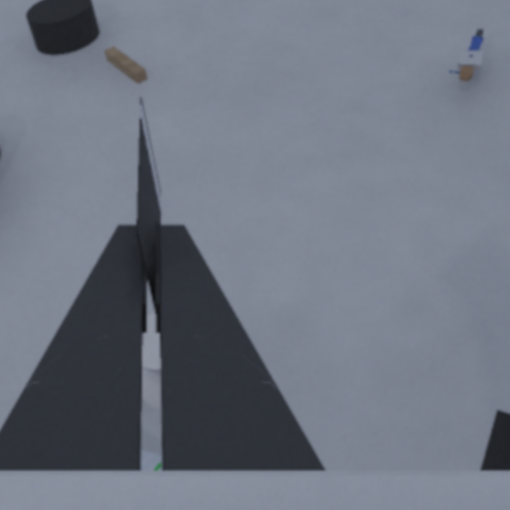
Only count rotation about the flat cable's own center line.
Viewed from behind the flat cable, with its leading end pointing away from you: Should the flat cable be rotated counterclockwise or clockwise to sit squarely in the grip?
Clockwise
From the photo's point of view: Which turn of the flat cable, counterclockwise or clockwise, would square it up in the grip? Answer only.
Clockwise
